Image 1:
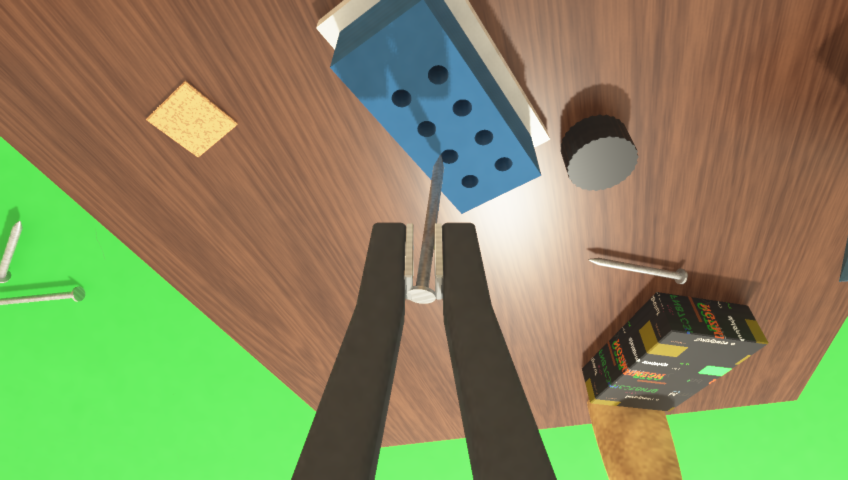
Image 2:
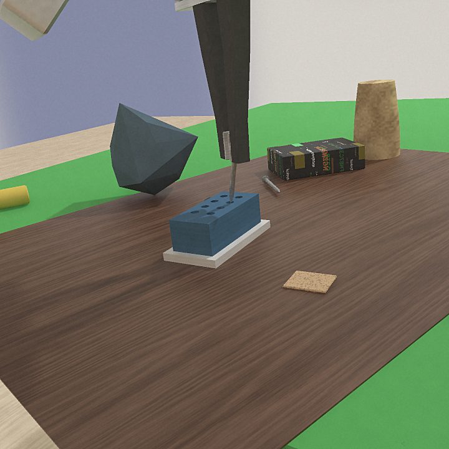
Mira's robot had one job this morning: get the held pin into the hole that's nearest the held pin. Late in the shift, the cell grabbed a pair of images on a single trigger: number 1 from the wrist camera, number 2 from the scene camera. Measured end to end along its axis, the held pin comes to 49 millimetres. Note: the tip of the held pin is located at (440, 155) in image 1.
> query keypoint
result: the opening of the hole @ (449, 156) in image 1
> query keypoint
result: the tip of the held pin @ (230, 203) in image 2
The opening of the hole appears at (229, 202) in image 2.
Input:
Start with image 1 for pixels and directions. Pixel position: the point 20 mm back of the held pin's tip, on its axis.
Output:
(433, 206)

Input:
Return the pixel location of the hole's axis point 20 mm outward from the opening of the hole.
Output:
(451, 201)

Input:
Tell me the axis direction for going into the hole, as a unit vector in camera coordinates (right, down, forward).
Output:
[0.00, -0.74, 0.68]

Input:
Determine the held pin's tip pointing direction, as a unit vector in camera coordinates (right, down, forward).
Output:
[0.12, -0.82, 0.56]

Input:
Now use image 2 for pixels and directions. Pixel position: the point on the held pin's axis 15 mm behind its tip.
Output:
(232, 181)

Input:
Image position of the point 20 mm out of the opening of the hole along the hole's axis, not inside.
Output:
(226, 173)

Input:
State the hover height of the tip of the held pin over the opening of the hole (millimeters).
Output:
0.2

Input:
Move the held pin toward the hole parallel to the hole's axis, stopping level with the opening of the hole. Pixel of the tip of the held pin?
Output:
(230, 203)

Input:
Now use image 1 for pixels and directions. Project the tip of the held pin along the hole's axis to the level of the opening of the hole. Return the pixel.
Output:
(440, 155)

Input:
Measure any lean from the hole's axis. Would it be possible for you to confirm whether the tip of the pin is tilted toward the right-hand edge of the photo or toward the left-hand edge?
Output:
It is tilted toward the right-hand edge.

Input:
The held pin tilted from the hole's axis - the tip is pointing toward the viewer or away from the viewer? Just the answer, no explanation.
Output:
toward

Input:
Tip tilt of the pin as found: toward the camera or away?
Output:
As found, the tip is tilted 7° toward the camera.

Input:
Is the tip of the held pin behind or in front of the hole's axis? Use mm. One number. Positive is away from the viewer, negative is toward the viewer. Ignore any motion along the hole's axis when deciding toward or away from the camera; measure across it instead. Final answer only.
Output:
-0.7

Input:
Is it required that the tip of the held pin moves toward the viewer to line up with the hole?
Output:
no

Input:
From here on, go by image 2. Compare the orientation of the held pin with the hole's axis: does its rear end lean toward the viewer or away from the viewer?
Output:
toward

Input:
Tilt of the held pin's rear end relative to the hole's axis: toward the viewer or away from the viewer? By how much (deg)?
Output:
3° toward

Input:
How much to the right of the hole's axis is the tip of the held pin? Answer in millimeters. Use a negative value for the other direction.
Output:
0.6
